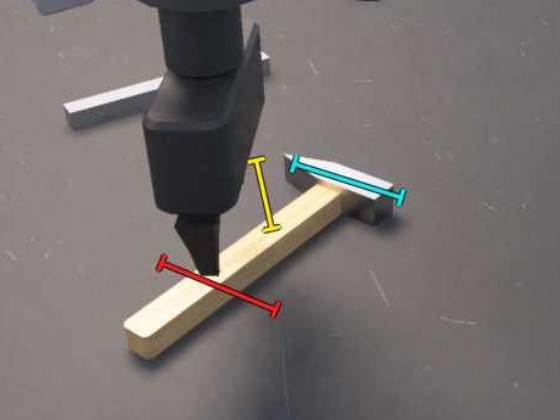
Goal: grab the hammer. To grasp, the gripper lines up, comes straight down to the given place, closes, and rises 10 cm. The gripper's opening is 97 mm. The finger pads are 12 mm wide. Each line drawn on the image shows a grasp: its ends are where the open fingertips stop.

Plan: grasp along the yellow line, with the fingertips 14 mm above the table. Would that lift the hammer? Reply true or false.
false
